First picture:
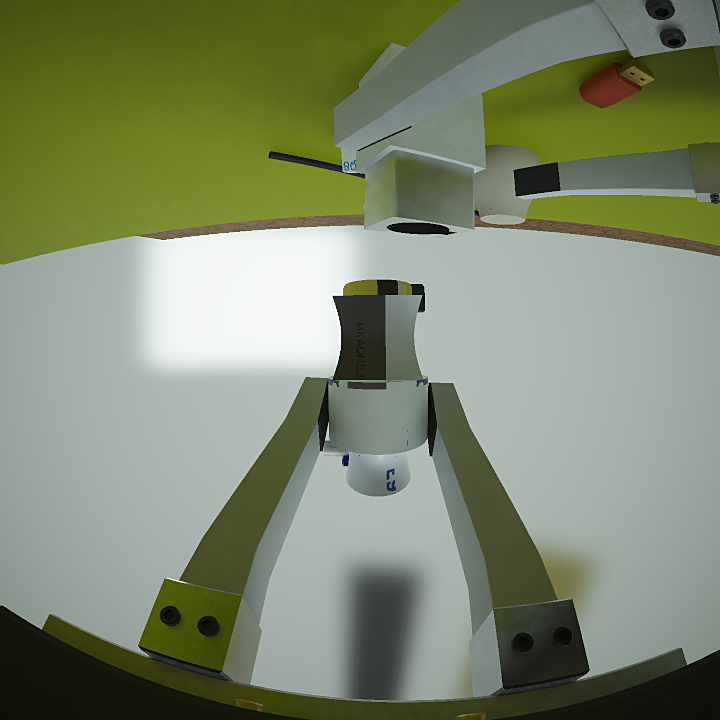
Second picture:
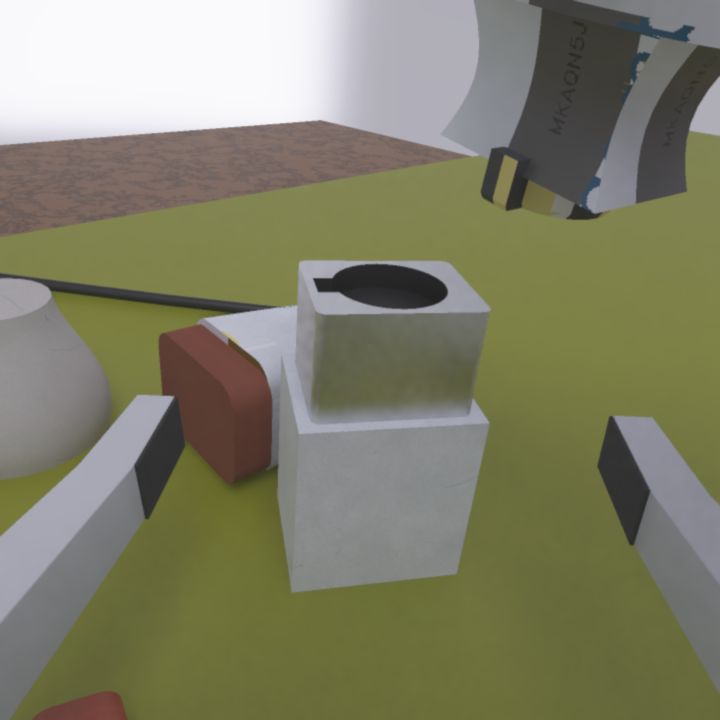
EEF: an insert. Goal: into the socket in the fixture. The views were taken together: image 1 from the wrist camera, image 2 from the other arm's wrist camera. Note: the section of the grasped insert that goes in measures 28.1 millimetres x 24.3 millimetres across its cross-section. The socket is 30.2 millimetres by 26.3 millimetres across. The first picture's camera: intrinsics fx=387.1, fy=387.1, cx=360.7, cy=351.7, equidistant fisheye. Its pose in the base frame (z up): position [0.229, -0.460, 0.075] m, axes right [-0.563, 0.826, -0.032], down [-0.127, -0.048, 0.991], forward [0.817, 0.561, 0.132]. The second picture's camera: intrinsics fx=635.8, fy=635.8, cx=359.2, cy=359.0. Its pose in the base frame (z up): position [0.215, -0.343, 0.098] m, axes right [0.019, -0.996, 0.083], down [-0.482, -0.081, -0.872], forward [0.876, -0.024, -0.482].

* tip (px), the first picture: (377, 285)
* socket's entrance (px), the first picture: (418, 228)
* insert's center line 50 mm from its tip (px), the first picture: (378, 429)
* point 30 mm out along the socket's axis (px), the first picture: (416, 300)
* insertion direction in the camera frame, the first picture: [0.03, -0.99, -0.13]
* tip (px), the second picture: (549, 193)
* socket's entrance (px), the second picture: (390, 284)
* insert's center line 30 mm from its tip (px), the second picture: (604, 20)
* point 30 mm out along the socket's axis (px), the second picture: (405, 147)
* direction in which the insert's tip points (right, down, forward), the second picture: [-0.13, 0.79, 0.60]
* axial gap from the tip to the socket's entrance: 25.6 mm
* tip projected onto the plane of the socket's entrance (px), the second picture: (521, 314)
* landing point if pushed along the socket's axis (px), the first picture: (379, 213)

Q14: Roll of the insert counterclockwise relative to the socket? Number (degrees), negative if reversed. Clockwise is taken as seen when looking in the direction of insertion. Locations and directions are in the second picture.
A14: 24

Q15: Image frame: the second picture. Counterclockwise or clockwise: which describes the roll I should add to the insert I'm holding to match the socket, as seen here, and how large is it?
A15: Clockwise, 24°.

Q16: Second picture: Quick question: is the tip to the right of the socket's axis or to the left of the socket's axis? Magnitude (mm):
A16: right, 29.2 mm

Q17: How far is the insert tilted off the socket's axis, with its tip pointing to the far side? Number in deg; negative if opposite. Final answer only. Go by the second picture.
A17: 7

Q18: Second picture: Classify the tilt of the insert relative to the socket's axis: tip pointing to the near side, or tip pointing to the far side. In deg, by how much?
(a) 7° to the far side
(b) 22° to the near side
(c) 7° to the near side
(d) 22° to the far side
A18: a

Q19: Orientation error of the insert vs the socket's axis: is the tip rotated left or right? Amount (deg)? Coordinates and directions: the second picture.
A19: left, 4°

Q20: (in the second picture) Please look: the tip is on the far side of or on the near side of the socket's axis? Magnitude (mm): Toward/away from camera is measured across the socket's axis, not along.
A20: near side, 5.5 mm

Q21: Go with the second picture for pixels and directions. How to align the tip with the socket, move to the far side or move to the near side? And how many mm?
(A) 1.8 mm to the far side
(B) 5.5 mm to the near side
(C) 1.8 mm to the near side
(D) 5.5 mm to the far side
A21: D
